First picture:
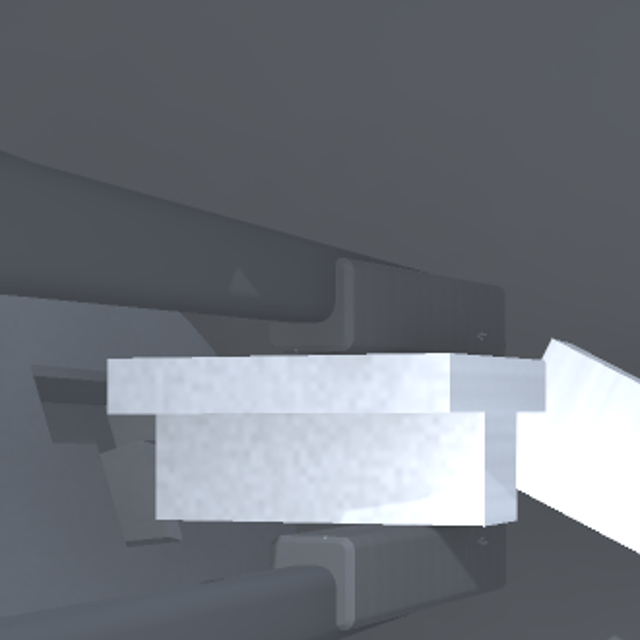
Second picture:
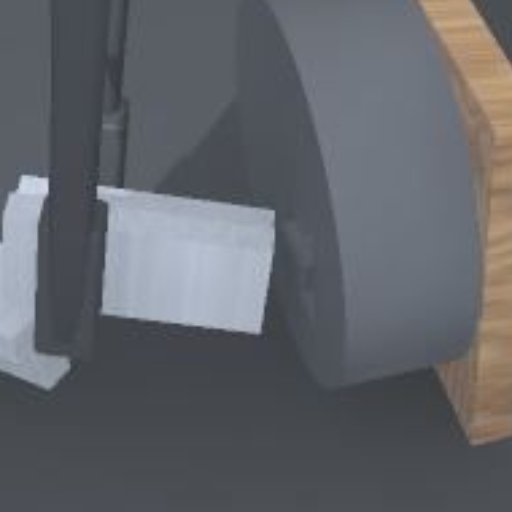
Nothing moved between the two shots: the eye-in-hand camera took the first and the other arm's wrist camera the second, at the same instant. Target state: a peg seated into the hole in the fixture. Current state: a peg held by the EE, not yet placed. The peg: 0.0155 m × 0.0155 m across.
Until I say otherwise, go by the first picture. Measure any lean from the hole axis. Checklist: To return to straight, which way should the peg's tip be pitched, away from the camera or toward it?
The tip should be pitched 14° toward the camera.
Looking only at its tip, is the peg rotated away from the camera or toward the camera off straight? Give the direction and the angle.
Away from the camera, 14°
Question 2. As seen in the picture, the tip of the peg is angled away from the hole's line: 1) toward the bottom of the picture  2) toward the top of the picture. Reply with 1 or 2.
2
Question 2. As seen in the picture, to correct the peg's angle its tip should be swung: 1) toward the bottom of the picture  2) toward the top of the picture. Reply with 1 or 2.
1
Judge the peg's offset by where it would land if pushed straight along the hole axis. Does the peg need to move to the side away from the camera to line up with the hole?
No
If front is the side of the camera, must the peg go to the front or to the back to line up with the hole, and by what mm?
To the front, 2 mm.
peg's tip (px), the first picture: (178, 439)
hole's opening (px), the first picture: (130, 457)
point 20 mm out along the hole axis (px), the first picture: (317, 392)
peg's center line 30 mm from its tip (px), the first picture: (445, 440)
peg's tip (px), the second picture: (269, 258)
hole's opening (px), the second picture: (296, 242)
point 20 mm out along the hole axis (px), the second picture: (157, 270)
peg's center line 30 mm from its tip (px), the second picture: (55, 229)
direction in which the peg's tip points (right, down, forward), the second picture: [0.97, 0.13, 0.18]
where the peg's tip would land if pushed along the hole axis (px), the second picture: (297, 252)
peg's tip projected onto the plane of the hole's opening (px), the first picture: (141, 452)
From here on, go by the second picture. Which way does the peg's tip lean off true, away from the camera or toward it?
Toward
